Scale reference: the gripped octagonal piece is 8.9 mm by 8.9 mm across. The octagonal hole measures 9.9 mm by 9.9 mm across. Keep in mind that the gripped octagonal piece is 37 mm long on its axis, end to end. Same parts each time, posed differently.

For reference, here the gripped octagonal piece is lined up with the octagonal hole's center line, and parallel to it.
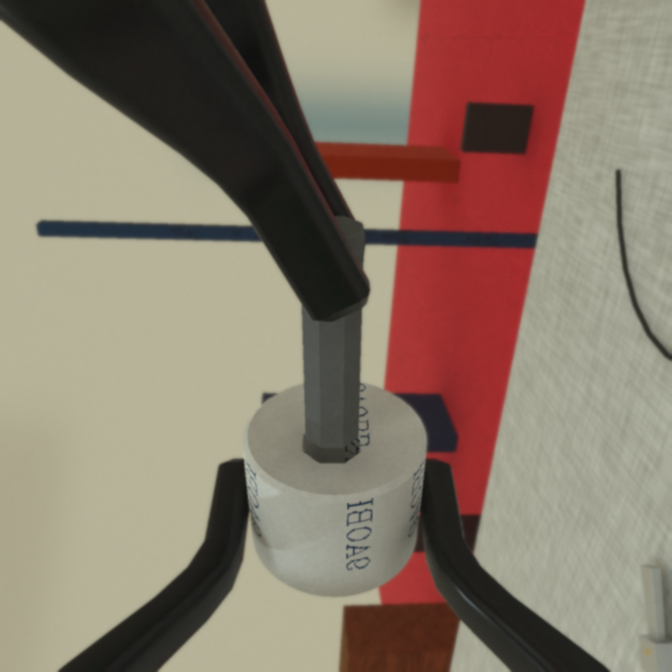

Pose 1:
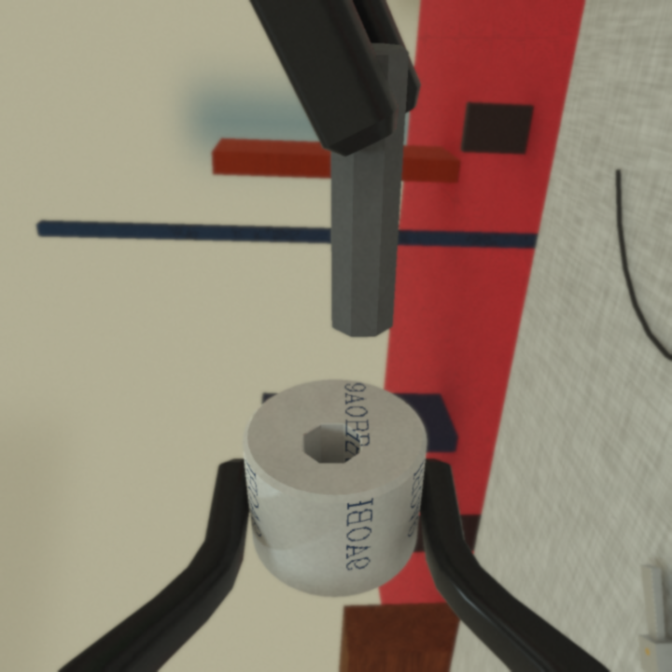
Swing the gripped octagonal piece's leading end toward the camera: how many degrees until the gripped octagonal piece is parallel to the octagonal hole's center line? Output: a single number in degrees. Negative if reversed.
-0.2

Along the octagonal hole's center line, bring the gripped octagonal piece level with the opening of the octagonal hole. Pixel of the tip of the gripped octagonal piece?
[357, 449]

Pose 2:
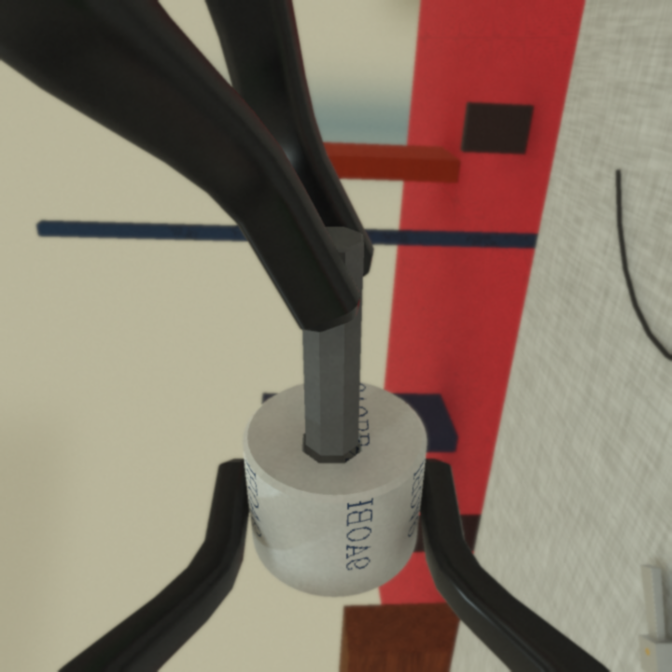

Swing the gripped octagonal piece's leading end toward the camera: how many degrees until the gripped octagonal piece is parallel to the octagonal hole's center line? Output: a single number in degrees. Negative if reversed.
-0.1

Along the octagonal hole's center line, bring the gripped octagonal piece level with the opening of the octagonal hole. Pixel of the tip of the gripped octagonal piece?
[332, 442]
